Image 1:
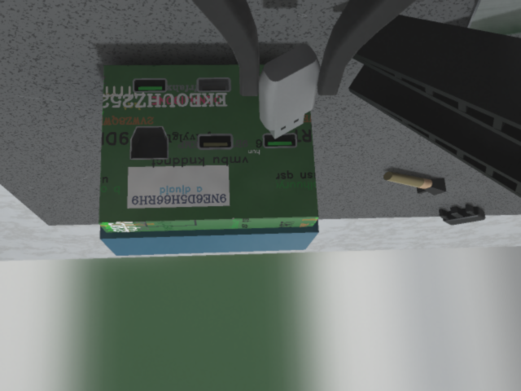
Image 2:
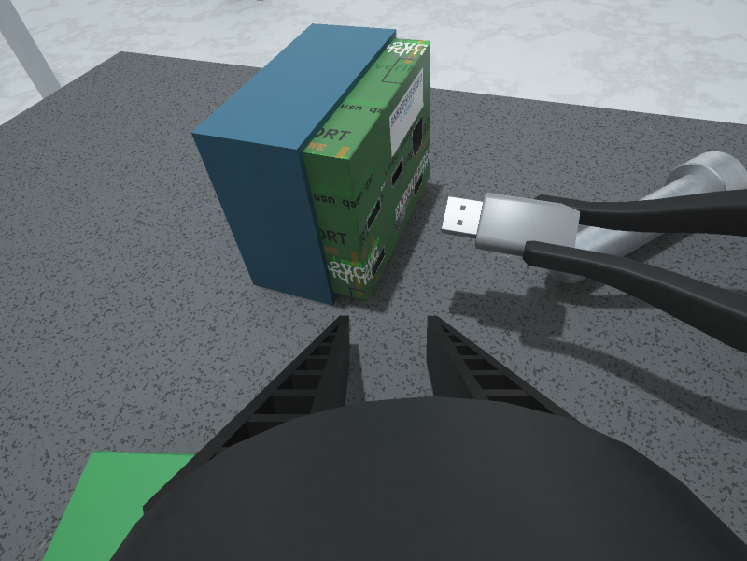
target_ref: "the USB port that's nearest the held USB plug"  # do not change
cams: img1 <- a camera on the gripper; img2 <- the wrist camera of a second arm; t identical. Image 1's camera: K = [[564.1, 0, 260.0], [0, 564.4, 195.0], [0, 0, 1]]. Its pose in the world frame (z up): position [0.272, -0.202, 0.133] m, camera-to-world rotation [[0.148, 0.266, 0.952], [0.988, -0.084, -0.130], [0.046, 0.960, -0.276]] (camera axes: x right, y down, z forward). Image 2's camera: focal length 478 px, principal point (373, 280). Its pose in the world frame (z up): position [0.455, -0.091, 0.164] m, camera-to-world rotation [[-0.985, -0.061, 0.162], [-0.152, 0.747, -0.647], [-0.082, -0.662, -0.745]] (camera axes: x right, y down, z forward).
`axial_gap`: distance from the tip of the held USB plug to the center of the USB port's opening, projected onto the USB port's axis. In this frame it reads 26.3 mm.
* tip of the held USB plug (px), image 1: (285, 126)
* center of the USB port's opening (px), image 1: (279, 140)
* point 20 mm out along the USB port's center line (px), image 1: (285, 120)
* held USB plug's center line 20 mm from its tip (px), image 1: (287, 99)
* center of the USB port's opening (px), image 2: (373, 213)
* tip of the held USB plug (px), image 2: (444, 214)
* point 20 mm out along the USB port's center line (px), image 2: (426, 224)
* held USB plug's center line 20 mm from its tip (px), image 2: (504, 224)
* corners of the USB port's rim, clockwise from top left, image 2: (379, 198), (380, 208), (368, 230), (366, 219)
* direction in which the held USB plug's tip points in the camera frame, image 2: [-0.96, -0.19, 0.22]
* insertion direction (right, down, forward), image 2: [-0.93, -0.22, 0.30]
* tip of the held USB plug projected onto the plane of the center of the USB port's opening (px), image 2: (373, 201)
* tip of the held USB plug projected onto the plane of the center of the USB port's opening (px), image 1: (278, 152)
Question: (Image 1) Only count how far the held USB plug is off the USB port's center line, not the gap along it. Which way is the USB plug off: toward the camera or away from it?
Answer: Toward the camera, 5.1 mm.
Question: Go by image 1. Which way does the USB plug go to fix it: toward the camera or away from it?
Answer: Away from the camera, 5.1 mm.
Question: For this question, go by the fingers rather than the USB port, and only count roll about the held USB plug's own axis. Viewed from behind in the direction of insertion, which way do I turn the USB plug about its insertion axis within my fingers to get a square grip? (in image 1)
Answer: Clockwise
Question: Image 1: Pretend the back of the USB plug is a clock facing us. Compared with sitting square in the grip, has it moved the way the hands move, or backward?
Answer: It has moved backward, 30°.
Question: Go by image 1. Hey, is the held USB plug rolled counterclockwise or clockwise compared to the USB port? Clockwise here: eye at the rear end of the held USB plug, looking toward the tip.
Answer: counterclockwise
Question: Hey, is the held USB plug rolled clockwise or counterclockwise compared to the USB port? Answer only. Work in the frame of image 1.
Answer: counterclockwise
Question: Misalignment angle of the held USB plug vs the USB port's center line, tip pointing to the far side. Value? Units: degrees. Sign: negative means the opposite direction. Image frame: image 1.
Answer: -1
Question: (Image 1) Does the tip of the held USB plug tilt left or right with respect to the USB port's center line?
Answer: right
